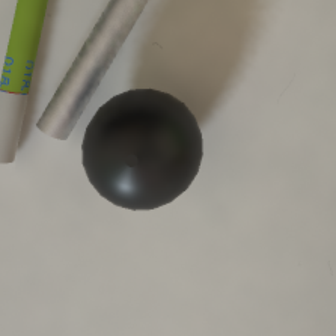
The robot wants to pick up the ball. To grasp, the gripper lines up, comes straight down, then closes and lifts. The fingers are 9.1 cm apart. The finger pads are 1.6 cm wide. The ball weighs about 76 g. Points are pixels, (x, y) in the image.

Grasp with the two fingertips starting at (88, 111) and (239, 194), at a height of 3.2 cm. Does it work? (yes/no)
yes
